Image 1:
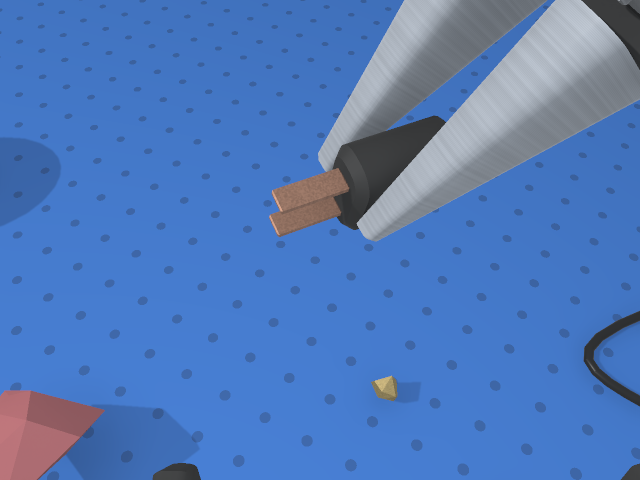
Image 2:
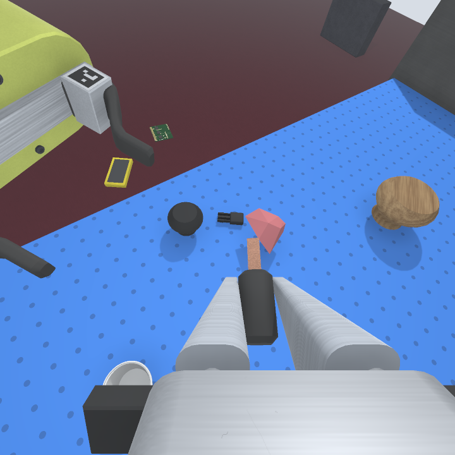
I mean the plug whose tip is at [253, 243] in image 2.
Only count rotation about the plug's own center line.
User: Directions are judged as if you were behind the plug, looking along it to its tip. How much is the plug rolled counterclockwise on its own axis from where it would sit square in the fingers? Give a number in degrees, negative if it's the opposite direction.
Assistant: 7
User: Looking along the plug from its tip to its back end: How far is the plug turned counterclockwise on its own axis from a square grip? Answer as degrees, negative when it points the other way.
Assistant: -7
